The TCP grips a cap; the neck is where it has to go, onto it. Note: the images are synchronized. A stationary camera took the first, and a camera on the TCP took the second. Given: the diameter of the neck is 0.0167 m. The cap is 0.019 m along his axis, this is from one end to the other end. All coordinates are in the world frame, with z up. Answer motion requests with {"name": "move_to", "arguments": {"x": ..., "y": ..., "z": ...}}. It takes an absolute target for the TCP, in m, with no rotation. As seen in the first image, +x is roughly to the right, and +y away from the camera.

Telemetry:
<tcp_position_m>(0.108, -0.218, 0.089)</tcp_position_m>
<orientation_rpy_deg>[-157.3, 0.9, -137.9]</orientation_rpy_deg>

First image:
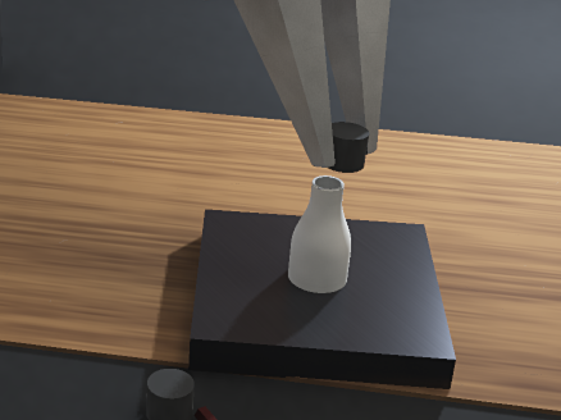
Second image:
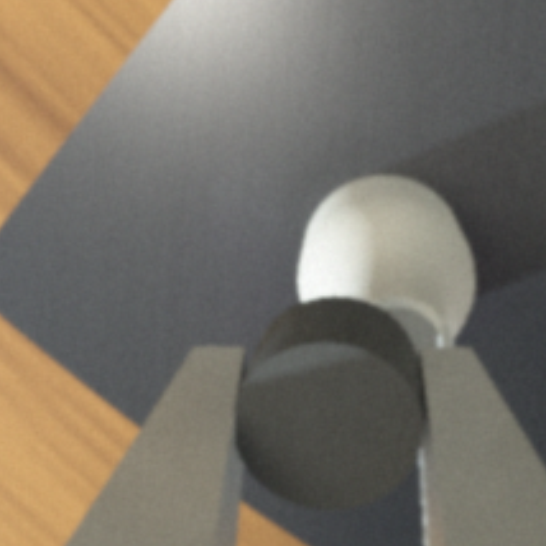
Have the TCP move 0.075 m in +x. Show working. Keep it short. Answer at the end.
Now at (0.108, -0.218, 0.089)
Move by (0.075, 0.000, 0.000)
x: 0.108 + 0.075 = 0.183
y: -0.218 + 0.000 = -0.218
z: 0.089 + 0.000 = 0.089
Answer: {"name": "move_to", "arguments": {"x": 0.183, "y": -0.218, "z": 0.089}}
